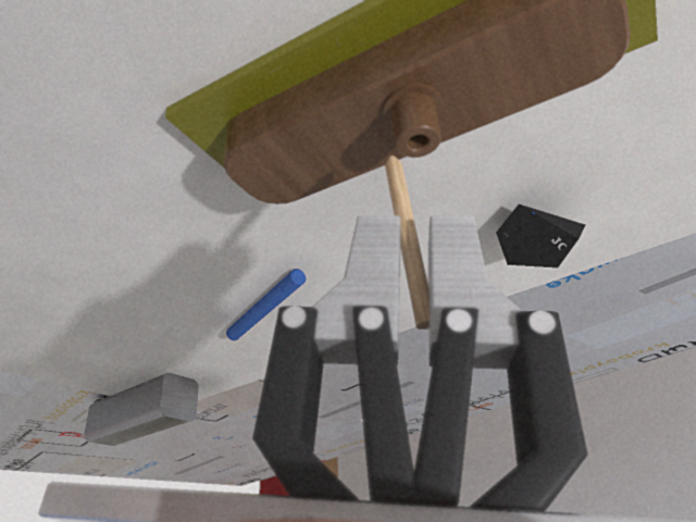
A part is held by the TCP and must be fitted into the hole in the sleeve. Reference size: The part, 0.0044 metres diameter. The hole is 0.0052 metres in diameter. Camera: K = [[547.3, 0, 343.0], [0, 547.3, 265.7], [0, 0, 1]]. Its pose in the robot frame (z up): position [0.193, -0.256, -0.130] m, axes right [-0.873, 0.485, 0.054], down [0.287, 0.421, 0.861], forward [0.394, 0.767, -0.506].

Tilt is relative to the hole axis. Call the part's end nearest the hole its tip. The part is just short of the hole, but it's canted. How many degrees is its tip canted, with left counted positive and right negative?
+3°

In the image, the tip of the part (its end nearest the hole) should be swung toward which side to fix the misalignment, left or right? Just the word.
right

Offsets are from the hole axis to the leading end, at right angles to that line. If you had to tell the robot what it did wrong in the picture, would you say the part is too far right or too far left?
I'd say it's too far left.

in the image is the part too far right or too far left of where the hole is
too far left

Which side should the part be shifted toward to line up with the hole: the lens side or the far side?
the lens side

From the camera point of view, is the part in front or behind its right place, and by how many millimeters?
Behind, 2.4 mm

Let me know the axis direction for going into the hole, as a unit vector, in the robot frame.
[0.00, 0.00, -1.00]

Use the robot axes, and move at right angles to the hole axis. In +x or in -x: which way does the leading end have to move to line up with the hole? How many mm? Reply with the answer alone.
-x, 7.5 mm

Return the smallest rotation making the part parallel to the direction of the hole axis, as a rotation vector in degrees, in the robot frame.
[2, 3, 0]

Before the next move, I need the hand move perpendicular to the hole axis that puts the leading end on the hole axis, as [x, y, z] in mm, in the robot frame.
[-7.5, -0.2, 0.0]

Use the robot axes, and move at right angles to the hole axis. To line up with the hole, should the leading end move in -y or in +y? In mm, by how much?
-y, 0.2 mm

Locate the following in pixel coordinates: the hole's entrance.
(418, 143)

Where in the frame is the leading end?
(391, 158)

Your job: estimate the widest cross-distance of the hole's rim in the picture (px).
21 px

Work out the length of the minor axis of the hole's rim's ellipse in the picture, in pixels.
14 px

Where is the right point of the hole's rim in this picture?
(428, 141)

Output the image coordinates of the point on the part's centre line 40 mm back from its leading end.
(420, 297)

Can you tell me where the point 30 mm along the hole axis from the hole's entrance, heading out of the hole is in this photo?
(435, 244)

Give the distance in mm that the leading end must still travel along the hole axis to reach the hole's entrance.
1.1 mm

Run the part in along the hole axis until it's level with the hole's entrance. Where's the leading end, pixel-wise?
(391, 154)
